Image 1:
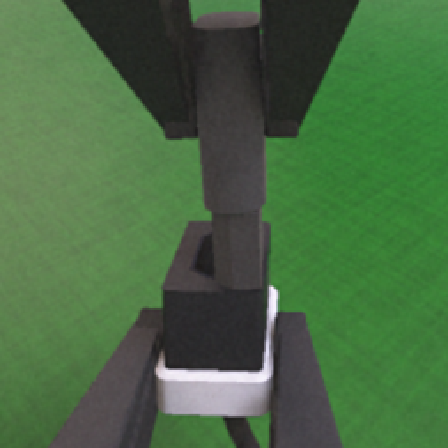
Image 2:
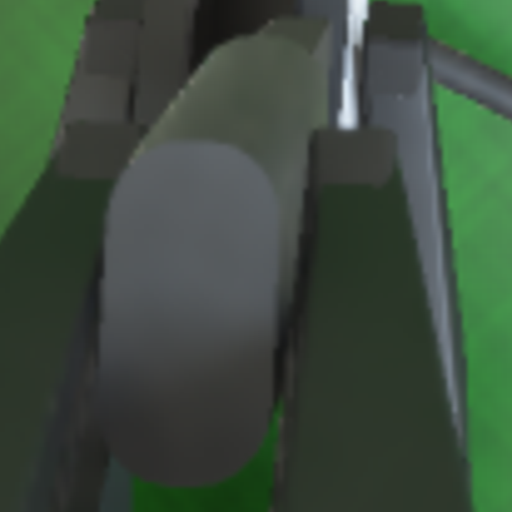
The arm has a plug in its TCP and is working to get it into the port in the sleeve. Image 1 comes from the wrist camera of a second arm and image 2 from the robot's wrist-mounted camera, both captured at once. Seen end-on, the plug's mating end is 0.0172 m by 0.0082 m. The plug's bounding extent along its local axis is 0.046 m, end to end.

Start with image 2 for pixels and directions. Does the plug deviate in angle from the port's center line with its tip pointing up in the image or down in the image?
Up
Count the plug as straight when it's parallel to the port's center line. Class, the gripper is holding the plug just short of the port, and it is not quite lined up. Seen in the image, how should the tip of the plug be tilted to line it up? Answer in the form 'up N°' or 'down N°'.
down 2°
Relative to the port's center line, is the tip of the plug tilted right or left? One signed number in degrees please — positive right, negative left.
2
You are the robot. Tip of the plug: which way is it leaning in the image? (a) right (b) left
a
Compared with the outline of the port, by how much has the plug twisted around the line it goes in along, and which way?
Anticlockwise, 3°.
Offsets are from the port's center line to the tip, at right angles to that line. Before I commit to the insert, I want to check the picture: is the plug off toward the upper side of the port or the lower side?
It's off toward the lower side in the picture.
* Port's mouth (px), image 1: [221, 252]
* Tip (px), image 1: [240, 262]
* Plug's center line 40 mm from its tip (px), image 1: [229, 53]
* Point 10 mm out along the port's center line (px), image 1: [221, 204]
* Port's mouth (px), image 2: [240, 58]
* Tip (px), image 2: [281, 119]
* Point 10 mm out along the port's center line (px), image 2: [228, 79]
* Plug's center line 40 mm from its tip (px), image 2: [205, 276]
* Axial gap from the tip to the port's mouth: 0.0005 m
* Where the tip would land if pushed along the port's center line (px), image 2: [282, 118]
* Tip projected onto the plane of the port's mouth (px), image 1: [240, 265]
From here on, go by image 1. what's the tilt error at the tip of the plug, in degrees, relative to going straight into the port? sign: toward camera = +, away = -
-2°
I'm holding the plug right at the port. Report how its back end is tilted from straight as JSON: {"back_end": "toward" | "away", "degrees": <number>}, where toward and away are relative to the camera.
{"back_end": "toward", "degrees": 2}
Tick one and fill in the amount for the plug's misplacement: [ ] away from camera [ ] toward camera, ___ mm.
Toward camera, 5.2 mm
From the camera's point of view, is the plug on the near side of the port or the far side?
The near side.
